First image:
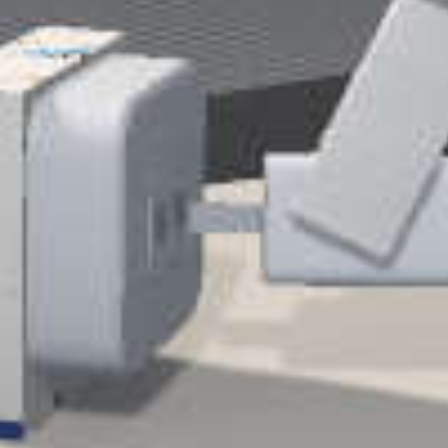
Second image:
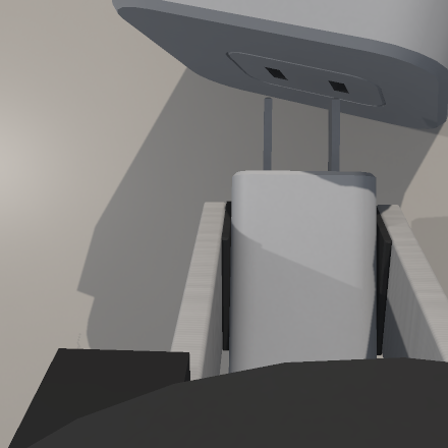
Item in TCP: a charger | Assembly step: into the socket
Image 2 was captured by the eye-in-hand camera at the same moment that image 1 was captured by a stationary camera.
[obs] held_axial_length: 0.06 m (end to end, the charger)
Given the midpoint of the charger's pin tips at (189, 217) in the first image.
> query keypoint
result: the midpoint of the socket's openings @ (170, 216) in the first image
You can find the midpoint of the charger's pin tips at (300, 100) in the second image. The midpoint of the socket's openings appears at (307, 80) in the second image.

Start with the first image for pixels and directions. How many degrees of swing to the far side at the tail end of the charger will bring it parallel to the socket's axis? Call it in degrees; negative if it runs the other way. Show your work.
If it were straight, the charger would be seen about 74° from end-on
It's seen about 89° from end-on
Its tail end leans 89 - 74 = 15° to the far side, so its tip points to the near side
Answer: -15

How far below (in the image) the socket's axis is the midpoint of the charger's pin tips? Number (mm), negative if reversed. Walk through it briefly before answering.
Tip at (189, 217), socket at (170, 216)
Gap along the axis ≈ 4.2 mm
Pushed straight in, it lands at (170, 215)
Its miss has a component of 0.7 px toward the top of the picture
Scale that way ≈ 4.72 px/mm
Offset = 0.7 / 4.72 = 0.1 mm
Answer: -0.1

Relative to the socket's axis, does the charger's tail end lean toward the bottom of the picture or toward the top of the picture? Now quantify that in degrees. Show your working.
Tip at (189, 217)
50 mm back along its center line: (430, 222)
If it were straight, that would be at (425, 238)
The difference has a component of 17.1 px toward the top of the picture
At about 4.66 px/mm, that's 17.1 / 4.66 = 3.7 mm
Its tail end leans asin(3.7 / 50) = 4° that way, so its tip points toward the bottom of the picture
Answer: up, 4°

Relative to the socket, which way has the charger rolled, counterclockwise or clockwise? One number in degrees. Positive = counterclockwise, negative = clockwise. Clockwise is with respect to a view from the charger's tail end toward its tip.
-15
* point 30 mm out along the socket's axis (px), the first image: (311, 229)
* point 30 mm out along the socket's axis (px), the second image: (264, 228)
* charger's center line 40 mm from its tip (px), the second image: (299, 309)
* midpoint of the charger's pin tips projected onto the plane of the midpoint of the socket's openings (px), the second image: (306, 80)
